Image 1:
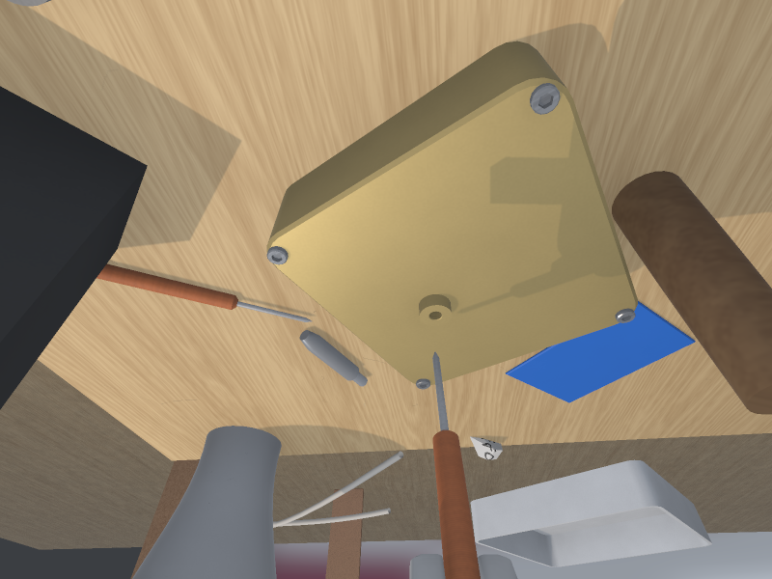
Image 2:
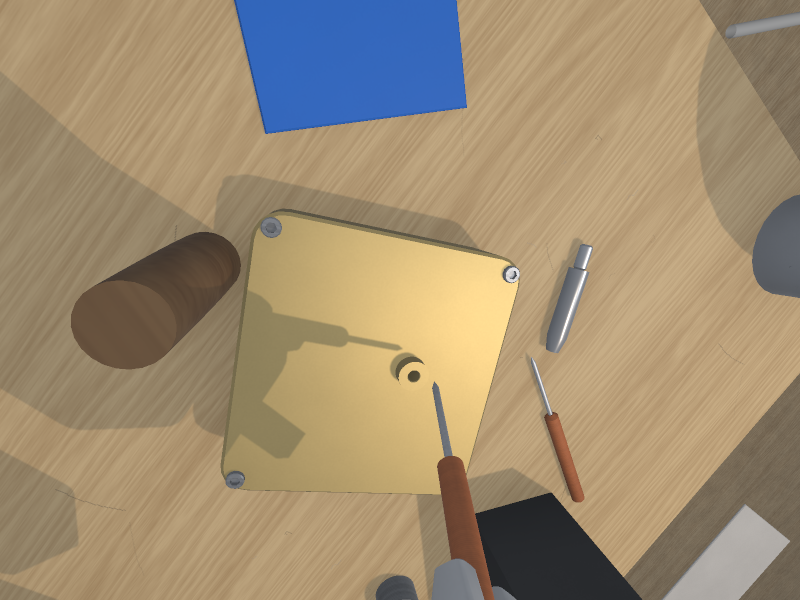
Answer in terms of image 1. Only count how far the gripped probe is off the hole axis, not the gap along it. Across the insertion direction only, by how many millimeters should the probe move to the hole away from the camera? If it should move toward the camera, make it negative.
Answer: -4.5 mm
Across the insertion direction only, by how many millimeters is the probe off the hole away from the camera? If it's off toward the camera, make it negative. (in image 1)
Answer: +4.5 mm
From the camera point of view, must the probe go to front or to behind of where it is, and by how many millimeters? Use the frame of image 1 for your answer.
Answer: To front, 4.5 mm
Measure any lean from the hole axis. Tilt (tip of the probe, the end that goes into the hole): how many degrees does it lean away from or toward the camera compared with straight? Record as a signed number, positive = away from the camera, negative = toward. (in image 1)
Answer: 15°
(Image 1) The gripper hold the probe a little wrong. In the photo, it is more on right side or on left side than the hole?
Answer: Left side
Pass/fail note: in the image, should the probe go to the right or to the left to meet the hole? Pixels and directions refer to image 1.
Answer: To the right
